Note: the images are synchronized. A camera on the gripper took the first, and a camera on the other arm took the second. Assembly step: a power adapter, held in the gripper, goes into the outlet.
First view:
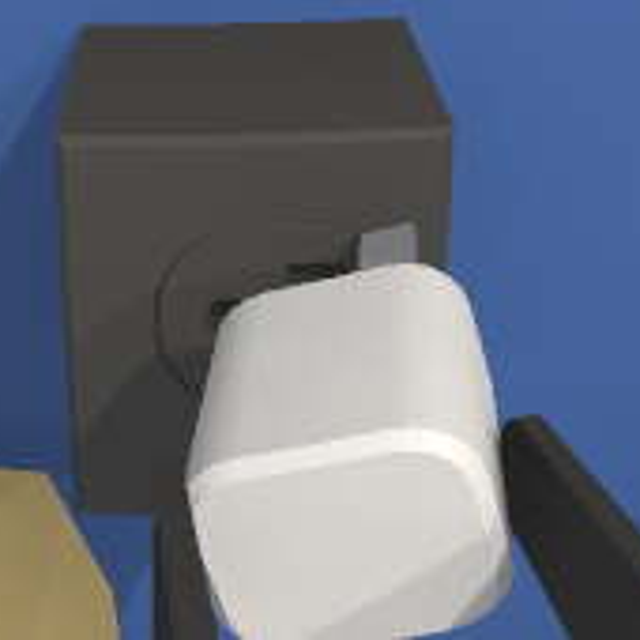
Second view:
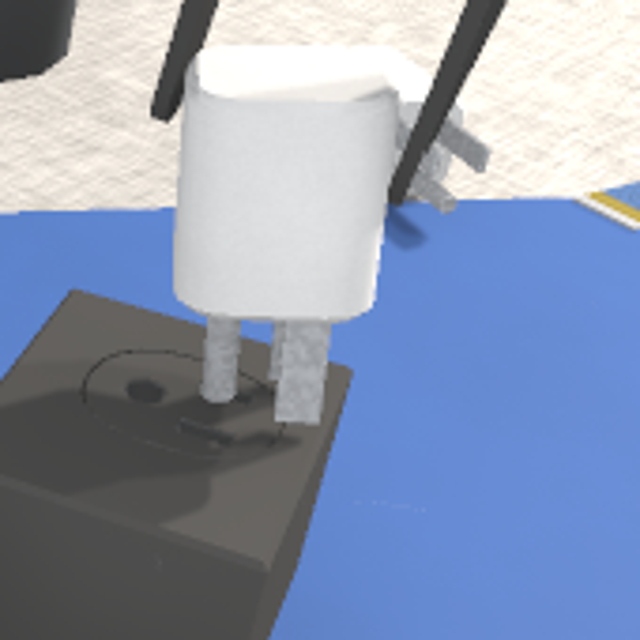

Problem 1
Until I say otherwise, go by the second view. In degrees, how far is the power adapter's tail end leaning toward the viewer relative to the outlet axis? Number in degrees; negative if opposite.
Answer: -1
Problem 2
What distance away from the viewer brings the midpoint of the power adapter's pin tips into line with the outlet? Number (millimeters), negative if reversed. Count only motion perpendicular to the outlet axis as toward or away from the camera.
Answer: -3.9
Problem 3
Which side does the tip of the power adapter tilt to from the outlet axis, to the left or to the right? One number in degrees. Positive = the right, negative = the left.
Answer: 7
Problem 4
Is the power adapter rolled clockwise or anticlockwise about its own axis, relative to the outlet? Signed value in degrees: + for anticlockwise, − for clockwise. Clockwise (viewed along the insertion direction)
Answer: 16
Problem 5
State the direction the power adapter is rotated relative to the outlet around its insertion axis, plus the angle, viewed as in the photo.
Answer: counterclockwise, 16°
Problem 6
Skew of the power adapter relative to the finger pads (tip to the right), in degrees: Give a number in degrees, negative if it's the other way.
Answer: 14
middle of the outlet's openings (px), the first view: (276, 319)
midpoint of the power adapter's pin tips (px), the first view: (359, 285)
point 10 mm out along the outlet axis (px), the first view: (281, 362)
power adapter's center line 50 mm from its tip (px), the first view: (347, 552)
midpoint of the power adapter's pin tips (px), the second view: (257, 398)
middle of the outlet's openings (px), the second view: (182, 401)
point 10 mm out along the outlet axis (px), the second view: (195, 345)
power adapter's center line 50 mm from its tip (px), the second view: (289, 79)
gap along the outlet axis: 1.1 mm
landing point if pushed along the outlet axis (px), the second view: (256, 404)
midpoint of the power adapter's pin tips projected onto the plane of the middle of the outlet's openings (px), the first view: (358, 280)
